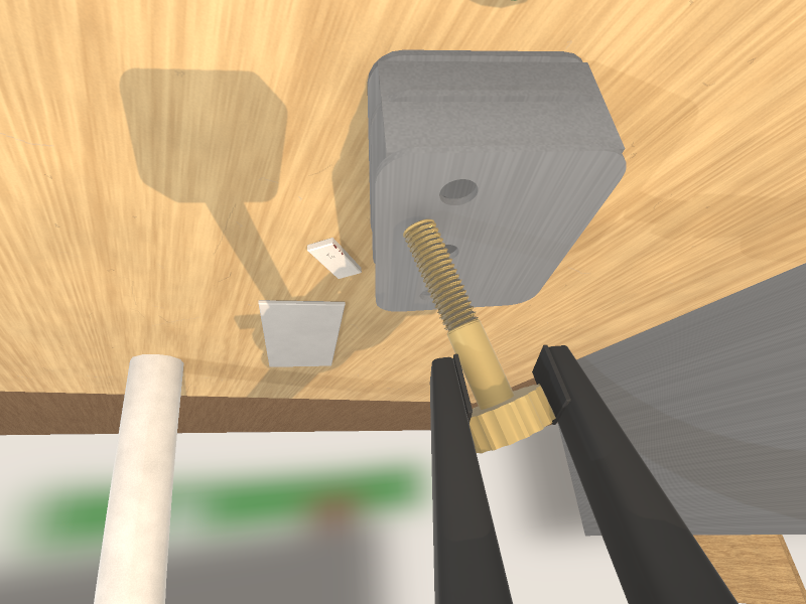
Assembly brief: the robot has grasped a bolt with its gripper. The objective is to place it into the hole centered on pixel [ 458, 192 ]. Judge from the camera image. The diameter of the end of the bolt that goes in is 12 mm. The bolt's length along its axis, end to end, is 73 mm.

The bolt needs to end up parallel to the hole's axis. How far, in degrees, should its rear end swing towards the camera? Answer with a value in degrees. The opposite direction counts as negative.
17
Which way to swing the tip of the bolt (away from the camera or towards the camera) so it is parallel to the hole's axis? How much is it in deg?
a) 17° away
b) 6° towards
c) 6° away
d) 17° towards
a
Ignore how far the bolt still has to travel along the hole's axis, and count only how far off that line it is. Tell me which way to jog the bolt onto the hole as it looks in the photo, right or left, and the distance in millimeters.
Right, 14.8 millimeters
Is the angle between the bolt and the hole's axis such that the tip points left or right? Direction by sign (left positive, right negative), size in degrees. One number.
15
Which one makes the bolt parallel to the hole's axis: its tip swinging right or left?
Right
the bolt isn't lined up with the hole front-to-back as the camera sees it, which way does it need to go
forward, toward the camera
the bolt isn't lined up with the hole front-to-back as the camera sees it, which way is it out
back, away from the camera
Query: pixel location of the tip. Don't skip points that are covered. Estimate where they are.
[418, 227]
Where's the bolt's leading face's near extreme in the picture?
[417, 221]
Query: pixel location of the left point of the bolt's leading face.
[402, 234]
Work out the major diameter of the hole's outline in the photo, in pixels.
39 px
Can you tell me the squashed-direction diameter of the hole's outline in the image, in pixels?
25 px
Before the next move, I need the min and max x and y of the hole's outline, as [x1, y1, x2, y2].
[439, 179, 478, 205]
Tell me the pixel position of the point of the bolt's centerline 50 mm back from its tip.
[480, 364]
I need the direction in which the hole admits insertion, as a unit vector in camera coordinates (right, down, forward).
[-0.10, -0.89, 0.44]
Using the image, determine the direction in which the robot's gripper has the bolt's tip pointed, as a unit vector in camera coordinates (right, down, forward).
[-0.39, -0.90, 0.18]
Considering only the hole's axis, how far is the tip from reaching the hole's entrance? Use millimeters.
4.7 mm
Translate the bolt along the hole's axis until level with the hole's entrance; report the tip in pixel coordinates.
[417, 216]
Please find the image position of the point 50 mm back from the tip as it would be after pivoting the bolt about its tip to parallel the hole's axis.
[436, 369]
